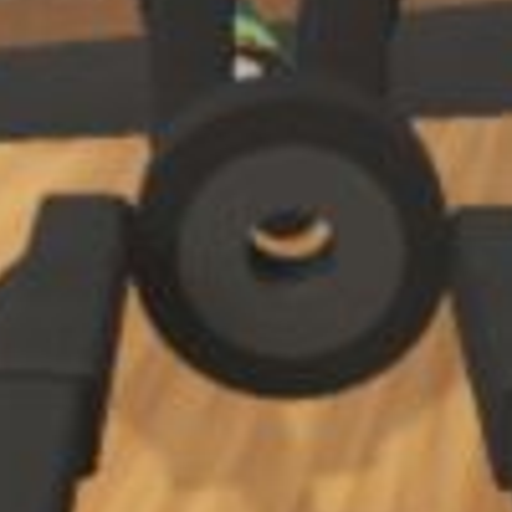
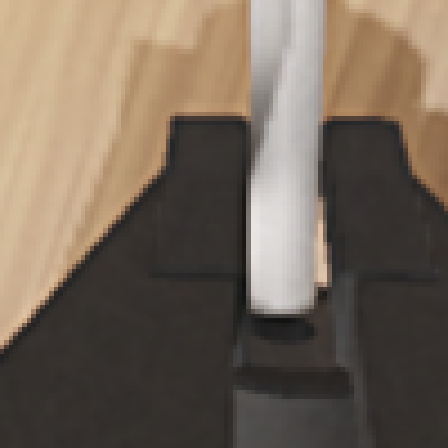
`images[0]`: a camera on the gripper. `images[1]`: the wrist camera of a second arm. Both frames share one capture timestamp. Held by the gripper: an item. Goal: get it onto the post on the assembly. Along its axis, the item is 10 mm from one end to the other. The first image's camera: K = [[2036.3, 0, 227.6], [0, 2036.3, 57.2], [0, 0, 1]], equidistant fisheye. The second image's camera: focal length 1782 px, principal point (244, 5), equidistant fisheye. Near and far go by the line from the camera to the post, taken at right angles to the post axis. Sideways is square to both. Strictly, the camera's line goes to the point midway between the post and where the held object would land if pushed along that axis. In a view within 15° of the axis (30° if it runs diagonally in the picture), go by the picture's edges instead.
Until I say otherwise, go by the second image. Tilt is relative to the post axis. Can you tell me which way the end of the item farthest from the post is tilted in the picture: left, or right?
Left
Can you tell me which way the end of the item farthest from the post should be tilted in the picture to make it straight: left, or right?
Right
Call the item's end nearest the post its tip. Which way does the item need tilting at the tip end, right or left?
Left
